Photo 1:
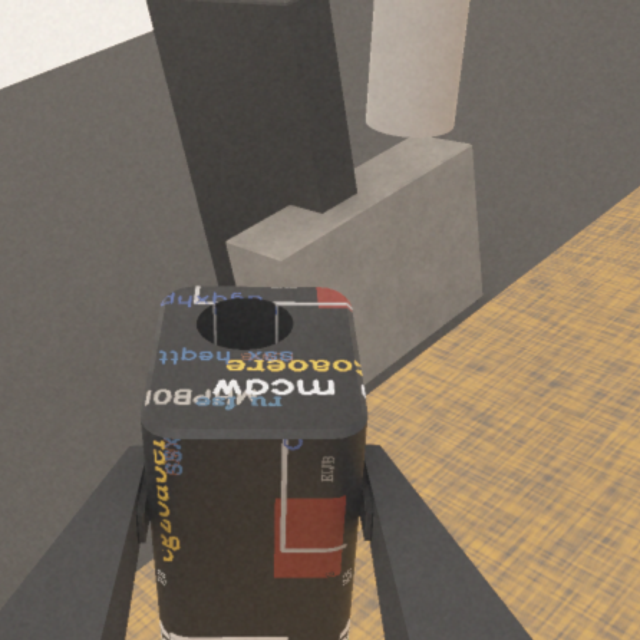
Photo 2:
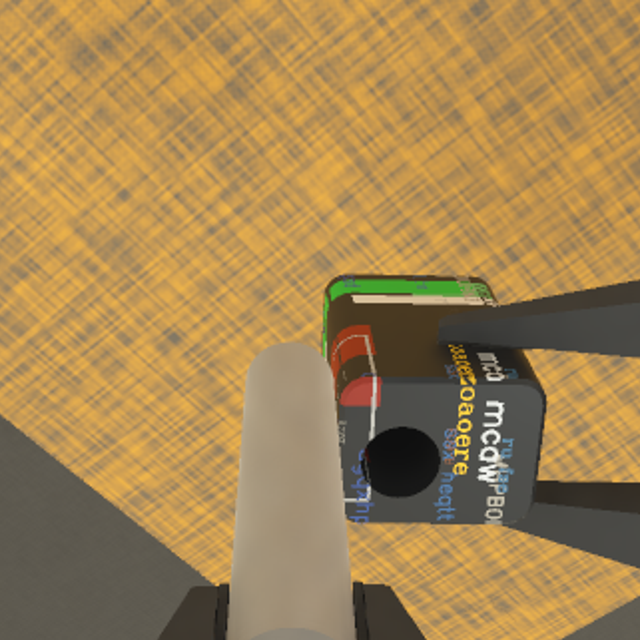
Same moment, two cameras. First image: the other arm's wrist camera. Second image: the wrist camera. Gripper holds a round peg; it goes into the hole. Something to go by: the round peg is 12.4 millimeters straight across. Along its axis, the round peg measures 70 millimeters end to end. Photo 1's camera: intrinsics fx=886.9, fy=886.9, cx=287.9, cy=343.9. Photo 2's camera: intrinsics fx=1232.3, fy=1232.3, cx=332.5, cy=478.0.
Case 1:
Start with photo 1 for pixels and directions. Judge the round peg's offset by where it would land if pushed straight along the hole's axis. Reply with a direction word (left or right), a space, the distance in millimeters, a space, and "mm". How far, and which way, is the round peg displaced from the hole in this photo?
right 21.4 mm
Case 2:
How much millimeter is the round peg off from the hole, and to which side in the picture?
21.4 mm to the right
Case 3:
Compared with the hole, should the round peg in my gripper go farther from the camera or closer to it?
It should go closer to the camera.
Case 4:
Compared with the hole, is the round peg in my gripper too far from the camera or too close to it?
It's too far from the camera.
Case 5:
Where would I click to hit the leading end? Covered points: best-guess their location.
[409, 122]
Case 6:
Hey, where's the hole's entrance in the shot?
[244, 322]
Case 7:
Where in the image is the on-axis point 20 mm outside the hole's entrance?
[243, 185]
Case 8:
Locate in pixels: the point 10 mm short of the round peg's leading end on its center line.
[416, 50]
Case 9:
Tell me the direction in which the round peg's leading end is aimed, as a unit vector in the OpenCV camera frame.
[-0.02, 0.84, 0.54]
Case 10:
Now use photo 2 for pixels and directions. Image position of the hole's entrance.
[400, 462]
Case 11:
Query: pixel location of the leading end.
[289, 383]
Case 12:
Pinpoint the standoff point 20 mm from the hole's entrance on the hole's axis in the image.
[414, 522]
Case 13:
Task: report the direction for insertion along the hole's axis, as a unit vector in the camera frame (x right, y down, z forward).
[-0.06, -0.46, 0.89]
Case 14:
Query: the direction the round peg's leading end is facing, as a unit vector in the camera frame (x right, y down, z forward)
[-0.03, -0.46, 0.89]
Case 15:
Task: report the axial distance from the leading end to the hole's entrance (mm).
21.3 mm
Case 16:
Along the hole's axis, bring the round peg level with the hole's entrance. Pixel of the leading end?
[286, 329]
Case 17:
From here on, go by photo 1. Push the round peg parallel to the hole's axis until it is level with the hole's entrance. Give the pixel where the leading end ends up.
[396, 255]
